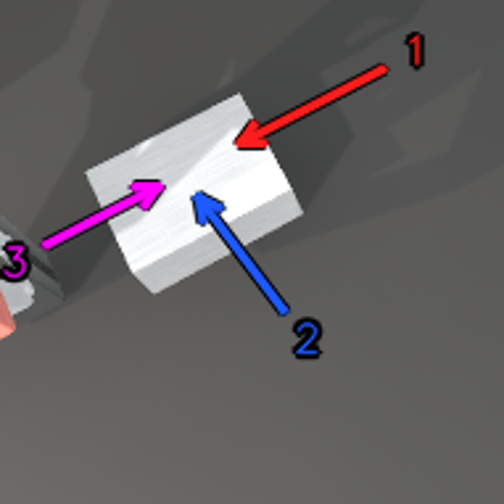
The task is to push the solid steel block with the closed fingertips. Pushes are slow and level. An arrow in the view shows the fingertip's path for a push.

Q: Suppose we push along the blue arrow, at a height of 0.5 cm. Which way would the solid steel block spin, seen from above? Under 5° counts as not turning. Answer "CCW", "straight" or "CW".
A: straight
